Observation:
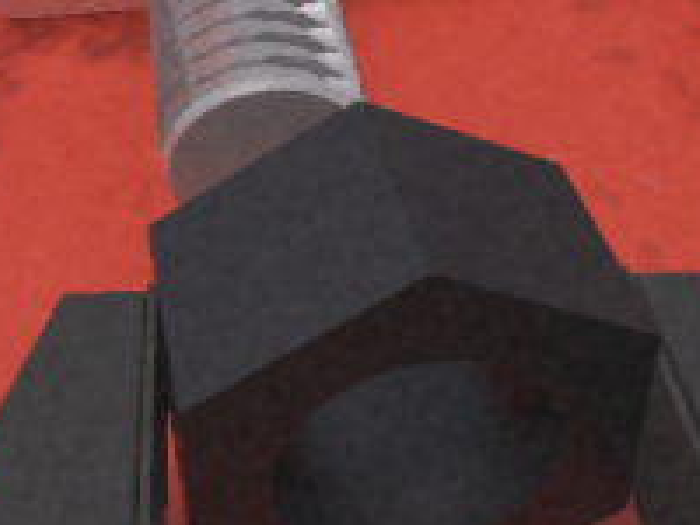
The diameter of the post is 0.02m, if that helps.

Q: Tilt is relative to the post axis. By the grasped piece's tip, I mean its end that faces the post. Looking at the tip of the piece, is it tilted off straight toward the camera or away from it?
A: Away

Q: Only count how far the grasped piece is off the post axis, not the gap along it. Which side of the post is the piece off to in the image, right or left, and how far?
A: Right, 5 mm

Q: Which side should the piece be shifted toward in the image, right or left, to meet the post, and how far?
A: Left, 5 mm

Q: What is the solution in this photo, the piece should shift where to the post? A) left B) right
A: A

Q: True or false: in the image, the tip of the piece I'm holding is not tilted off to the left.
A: False

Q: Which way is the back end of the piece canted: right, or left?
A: It's canted right.
